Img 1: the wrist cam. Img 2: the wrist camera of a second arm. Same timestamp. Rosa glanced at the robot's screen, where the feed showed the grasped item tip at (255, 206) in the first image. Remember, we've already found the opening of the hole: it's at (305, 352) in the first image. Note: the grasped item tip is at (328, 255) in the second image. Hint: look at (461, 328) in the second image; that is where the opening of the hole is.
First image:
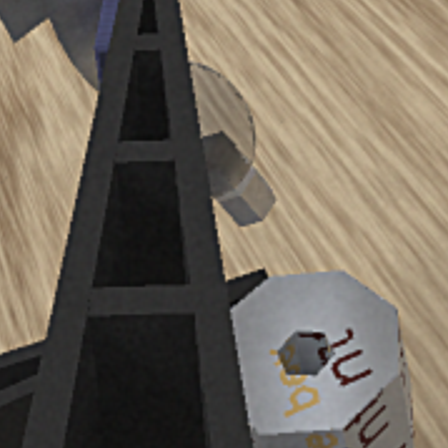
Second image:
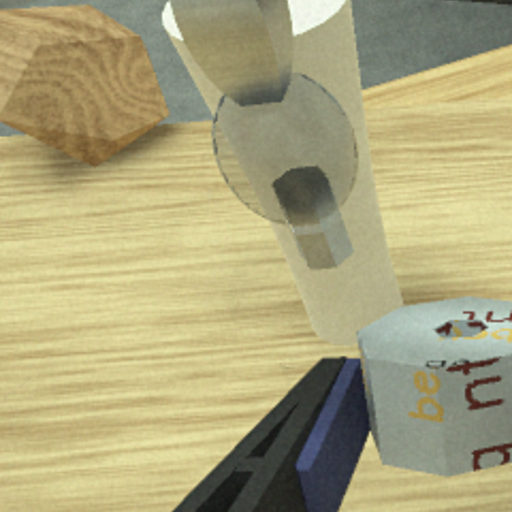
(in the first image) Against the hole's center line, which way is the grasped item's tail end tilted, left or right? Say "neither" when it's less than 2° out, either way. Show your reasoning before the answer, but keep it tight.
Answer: Tip at (255, 206)
30 mm back along its center line: (132, 65)
If it were straight, that would be at (210, 34)
The difference has a component of 84.0 px left
At about 7.97 px/mm, that's 84.0 / 7.97 = 10.5 mm
Its tail end leans asin(10.5 / 30) = 20° that way, so its tip points right
So: Left

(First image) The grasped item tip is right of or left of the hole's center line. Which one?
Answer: Left

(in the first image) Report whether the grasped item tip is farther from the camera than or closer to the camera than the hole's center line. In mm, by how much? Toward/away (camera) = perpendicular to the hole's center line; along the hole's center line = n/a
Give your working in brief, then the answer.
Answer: The first image: tip at (255, 206), hole at (305, 352)
The second image: tip at (328, 255), hole at (461, 328)
Let g be the gap along the axis, d the offset away from the first image's camera, and s the offset to the right in the first image
s ≈ -1.6 mm
In the first image it looks 20.2 mm out along the axis: 0.64 g + 0.77 d + 0.01 s = 20.2
In the second image it looks 11.7 mm out along the axis: 0.94 g + 0.12 d + 0.33 s = 11.7
Solving: g = 10.8 mm, d = 17.3 mm
So: Farther, 17.3 mm
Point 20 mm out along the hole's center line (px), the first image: (278, 245)
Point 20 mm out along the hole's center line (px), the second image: (446, 187)
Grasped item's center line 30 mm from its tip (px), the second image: (249, 52)
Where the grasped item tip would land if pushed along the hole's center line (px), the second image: (339, 329)
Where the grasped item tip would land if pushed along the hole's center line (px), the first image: (269, 260)
